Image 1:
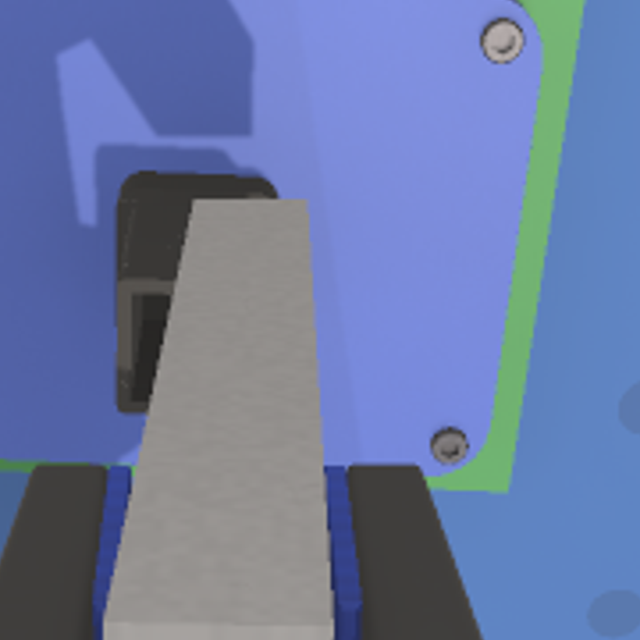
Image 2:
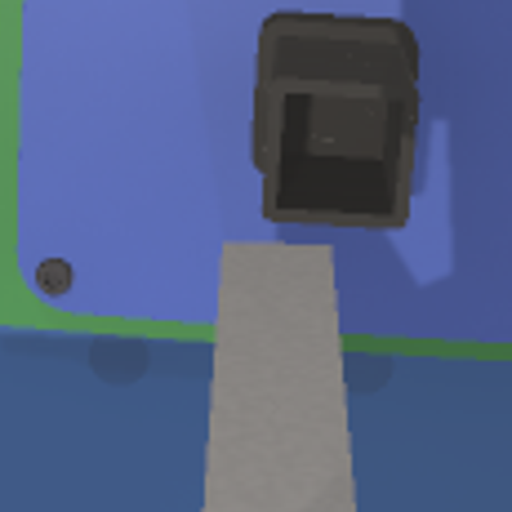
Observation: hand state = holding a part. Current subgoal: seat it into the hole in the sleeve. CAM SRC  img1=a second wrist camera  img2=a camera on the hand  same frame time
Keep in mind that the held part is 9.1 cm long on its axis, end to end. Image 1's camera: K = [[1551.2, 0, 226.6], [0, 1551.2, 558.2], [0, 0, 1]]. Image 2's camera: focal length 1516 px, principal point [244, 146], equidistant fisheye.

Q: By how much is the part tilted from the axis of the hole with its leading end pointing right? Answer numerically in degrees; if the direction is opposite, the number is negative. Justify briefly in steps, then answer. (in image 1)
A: Leading end at [250, 255]
50 mm back along its center line: [238, 431]
If it were straight, that would be at [251, 481]
The difference has a component of 16.1 px left
At about 12.98 px/mm, that's 16.1 / 12.98 = 1.2 mm
Its tail end leans asin(1.2 / 50) = 1° that way, so its leading end points right
Answer: 1
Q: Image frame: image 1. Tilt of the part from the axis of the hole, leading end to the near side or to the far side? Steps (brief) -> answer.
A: If it were straight, the part would be seen about 20° from end-on
It's seen about 15° from end-on
Its tail end leans 20 - 15 = 5° to the near side, so its leading end points to the far side
Answer: Far side
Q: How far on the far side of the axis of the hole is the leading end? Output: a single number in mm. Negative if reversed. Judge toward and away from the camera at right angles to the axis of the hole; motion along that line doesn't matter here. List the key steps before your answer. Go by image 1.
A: Image 1: leading end at [250, 255], hole at [189, 350]
Image 2: leading end at [275, 292], hole at [339, 155]
Let g be the gap along the axis, d the offset away from image 1's camera, and s the offset to the right in image 1
s ≈ 6.2 mm
In image 1 it looks -10.5 mm out along the axis: 0.4 g + 0.92 d - 0.04 s = -10.5
In image 2 it looks 14.3 mm out along the axis: 0.26 g - 0.95 d - 0.17 s = 14.3
Solving: g = 7.1 mm, d = -14.2 mm
Answer: -14.2
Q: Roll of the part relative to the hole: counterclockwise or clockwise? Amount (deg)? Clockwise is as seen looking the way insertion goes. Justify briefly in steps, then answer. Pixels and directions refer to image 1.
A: Across its leading end, its midline runs from [194, 254] to [306, 255]
Matched to the hole, that would run from [194, 252] to [306, 257]
So it's rolled about 2° counterclockwise
Answer: 2° counterclockwise
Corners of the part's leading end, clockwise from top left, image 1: [194, 198], [307, 199], [304, 309], [194, 308]
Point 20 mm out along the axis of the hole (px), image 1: [183, 429]
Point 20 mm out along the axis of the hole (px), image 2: [345, 207]
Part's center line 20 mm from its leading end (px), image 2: [275, 378]
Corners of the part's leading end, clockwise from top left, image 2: [222, 242], [330, 244], [326, 341], [221, 339]
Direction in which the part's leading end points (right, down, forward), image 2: [0.01, -0.33, 0.94]
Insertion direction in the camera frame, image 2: [0.03, -0.25, 0.97]
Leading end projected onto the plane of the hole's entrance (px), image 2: [276, 271]
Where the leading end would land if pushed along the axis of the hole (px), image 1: [250, 232]
